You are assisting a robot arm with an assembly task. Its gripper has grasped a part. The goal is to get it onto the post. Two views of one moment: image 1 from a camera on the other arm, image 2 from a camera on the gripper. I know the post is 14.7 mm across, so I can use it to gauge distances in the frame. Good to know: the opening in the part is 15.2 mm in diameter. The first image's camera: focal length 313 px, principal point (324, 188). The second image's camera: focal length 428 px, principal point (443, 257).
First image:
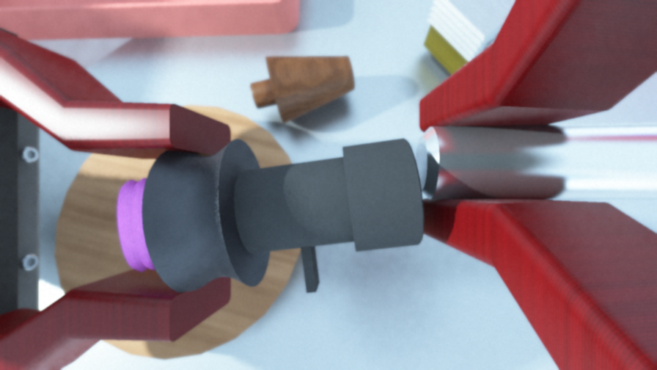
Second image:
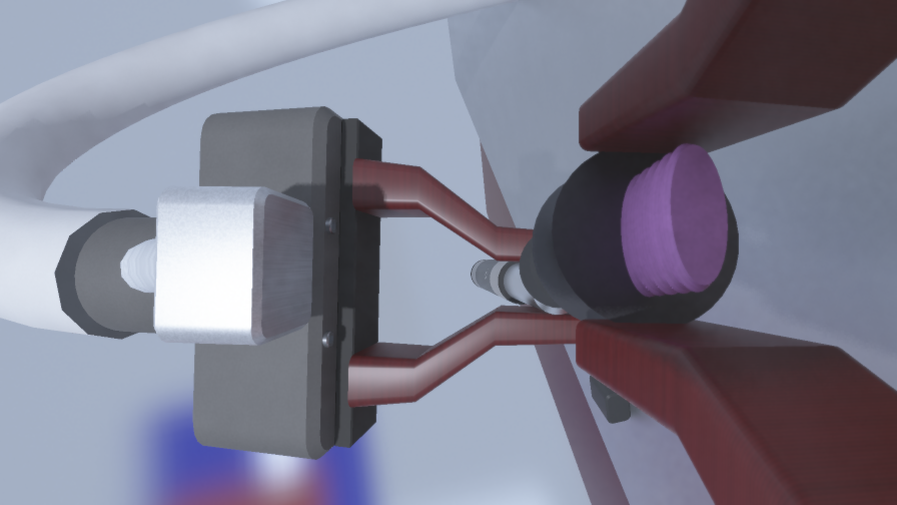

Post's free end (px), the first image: (420, 163)
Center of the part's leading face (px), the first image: (410, 191)
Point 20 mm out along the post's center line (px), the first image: (323, 164)
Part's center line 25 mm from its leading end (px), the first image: (289, 206)
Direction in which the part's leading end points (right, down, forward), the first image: [0.99, -0.13, -0.09]
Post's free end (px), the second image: (559, 288)
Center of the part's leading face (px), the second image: (558, 267)
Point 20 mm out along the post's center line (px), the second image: (586, 293)
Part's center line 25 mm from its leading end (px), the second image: (593, 254)
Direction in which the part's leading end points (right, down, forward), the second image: [-0.03, 0.14, 0.99]
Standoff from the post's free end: 2.3 mm
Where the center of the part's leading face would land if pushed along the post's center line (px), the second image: (556, 267)
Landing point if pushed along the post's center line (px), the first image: (422, 191)
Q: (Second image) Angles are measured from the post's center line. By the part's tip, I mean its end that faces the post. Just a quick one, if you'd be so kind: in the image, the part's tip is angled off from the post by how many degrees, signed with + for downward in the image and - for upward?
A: +7°
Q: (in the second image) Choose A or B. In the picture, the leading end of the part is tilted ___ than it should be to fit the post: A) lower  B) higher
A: A
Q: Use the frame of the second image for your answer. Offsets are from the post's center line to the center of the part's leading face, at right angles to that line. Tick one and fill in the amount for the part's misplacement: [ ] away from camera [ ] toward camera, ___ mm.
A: Toward camera, 1.7 mm
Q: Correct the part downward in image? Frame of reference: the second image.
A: Yes
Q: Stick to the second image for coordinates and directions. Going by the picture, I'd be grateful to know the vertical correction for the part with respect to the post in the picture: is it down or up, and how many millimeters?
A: Down, 5.5 mm
